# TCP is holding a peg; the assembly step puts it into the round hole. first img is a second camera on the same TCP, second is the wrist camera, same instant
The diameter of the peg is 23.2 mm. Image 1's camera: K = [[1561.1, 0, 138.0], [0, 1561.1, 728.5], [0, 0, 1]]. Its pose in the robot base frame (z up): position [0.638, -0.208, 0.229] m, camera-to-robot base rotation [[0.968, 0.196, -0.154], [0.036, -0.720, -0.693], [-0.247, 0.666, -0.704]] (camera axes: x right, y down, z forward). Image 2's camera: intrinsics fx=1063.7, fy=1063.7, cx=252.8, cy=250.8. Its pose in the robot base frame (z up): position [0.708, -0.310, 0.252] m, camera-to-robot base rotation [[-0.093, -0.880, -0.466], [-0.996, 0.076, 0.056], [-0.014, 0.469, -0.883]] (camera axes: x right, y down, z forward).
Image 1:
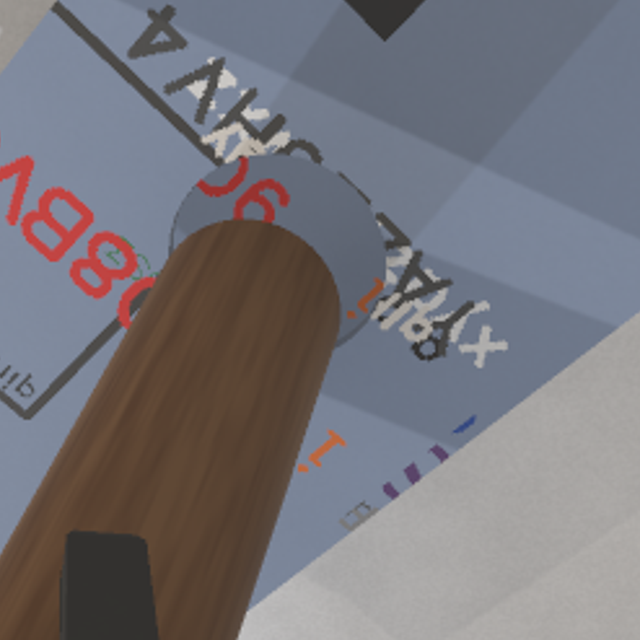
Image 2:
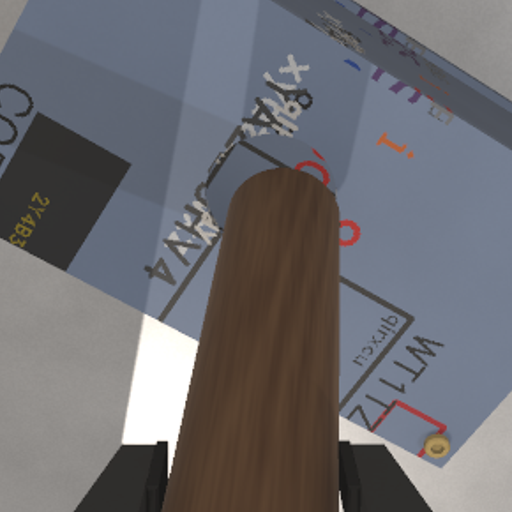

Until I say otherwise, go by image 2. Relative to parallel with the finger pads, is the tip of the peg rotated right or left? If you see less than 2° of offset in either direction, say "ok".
Right
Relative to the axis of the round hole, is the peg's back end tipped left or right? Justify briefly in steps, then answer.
Tip at (283, 219)
50 mm back along its center line: (268, 354)
If it were straight, that would be at (287, 354)
The difference has a component of 18.4 px left
At about 6.1 px/mm, that's 18.4 / 6.1 = 3.0 mm
Its back end leans asin(3.0 / 50) = 3° that way, so its tip points right
=> Left
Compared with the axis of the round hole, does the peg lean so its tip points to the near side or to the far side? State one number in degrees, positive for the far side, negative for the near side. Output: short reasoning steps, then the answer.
If it were straight, the peg would be seen about 26° from end-on
It's seen about 26° from end-on
Its back end leans 26 - 26 = 0°
=> 0
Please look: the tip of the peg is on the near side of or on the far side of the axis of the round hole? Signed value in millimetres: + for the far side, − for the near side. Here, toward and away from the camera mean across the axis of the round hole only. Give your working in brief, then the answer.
Image 2: tip at (283, 219), round hole at (270, 195)
Image 1: tip at (247, 311), round hole at (276, 262)
Let g be the gap along the axis, d the offset away from image 2's camera, and s the offset to the right in image 2
s ≈ 2.7 mm
In image 2 it looks 5.0 mm out along the axis: 0.42 g + 0.91 d - 0.01 s = 5.0
In image 1 it looks -1.0 mm across the axis (right is positive): -0.98 d + 0.19 s = -1.0
Solving: g = 8.6 mm, d = 1.5 mm
=> 1.5
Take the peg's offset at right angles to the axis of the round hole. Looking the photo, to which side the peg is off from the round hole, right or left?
Right
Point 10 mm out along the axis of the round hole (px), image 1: (260, 299)
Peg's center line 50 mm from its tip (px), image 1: (152, 523)
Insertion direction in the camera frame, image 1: [0.25, -0.67, 0.70]
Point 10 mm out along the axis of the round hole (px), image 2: (270, 216)
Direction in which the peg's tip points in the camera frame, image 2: [0.07, -0.47, 0.88]
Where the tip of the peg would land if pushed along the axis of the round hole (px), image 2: (283, 201)
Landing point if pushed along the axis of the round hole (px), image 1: (260, 278)
